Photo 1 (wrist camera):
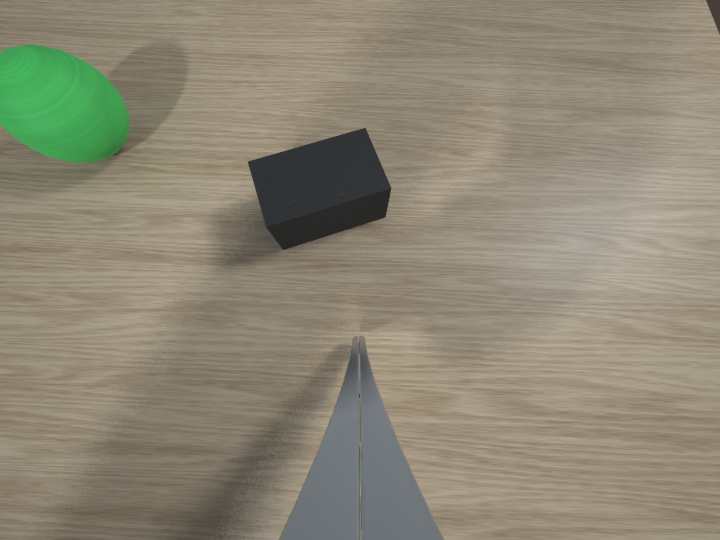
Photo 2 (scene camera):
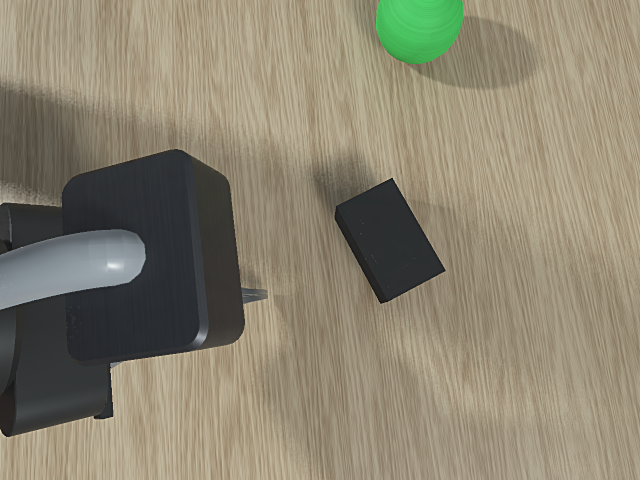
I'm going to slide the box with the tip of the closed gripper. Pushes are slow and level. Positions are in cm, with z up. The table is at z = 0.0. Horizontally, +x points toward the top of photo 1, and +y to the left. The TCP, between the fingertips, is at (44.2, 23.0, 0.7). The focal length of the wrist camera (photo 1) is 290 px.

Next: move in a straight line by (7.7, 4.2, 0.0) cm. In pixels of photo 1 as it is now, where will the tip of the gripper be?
(289, 208)

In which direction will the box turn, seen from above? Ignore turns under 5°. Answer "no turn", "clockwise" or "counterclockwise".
clockwise
